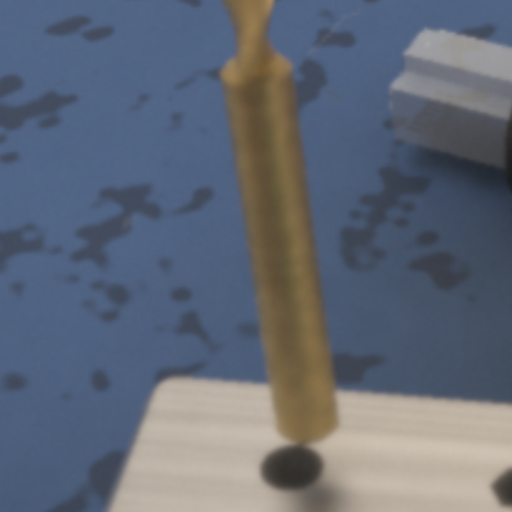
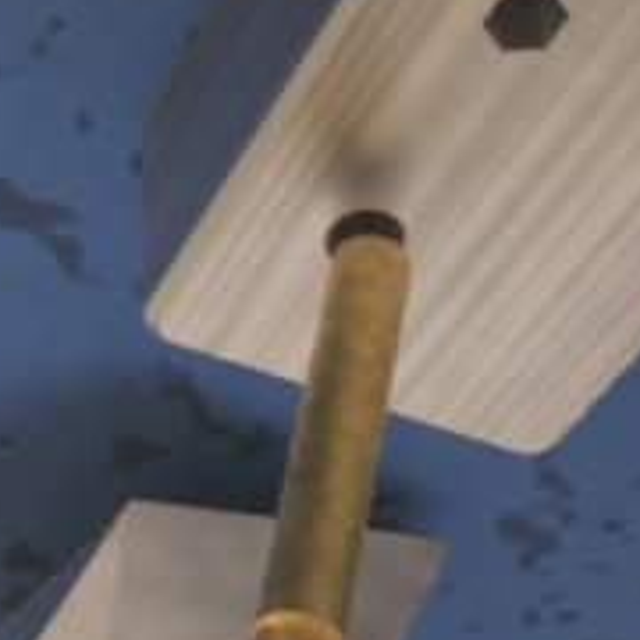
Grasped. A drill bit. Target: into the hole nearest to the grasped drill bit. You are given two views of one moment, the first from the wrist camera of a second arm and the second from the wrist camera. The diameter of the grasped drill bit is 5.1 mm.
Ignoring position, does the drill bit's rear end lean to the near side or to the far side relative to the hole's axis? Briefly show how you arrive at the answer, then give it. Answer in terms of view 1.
If it were straight, the drill bit would be seen about 45° from end-on
It's seen about 57° from end-on
Its rear end leans 57 - 45 = 12° to the far side, so its leading end points to the near side
Answer: Far side

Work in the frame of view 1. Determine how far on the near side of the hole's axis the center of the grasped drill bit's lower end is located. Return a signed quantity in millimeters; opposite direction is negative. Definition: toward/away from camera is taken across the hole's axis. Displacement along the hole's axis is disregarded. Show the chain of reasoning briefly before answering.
View 1: leading end at (308, 430), hole at (291, 467)
View 2: leading end at (372, 261), hole at (365, 240)
Let g be the gap along the axis, d the offset away from view 1's camera, and s the offset to the right in view 1
s ≈ 1.8 mm
In view 1 it looks 2.8 mm out along the axis: 0.7 g + 0.71 d - 0.01 s = 2.8
In view 2 it looks 0.3 mm across the axis (right is positive): -0.97 d + 0.26 s = 0.3
Solving: g = 3.9 mm, d = 0.2 mm
Answer: -0.2

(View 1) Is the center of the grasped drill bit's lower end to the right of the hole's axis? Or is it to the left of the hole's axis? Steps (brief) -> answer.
Leading end at (308, 430), hole at (291, 467)
Gap along the axis ≈ 3.8 mm
Pushed straight in, it lands at (313, 463)
Its miss has a component of 21.9 px right
Scale that way ≈ 12.2 px/mm
Offset = 21.9 / 12.2 = 1.8 mm
Answer: Right

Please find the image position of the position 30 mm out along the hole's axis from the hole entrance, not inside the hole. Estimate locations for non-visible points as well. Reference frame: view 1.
(246, 173)

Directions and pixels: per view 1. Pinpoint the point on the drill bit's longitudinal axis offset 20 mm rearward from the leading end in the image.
(276, 206)

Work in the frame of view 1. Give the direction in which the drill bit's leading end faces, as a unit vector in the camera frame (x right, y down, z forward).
[0.09, 0.79, 0.60]

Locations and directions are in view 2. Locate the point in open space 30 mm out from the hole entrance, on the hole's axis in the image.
(400, 608)

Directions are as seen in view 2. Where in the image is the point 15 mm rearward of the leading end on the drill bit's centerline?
(339, 432)

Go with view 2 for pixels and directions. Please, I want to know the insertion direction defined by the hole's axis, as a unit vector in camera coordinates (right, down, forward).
[0.00, -0.82, 0.57]

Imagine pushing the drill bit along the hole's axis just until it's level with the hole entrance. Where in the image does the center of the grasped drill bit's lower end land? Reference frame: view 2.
(368, 219)

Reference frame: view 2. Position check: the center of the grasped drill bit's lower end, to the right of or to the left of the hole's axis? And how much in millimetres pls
Right, 0.3 mm

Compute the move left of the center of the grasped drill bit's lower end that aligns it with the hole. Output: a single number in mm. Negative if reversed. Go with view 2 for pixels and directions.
0.3
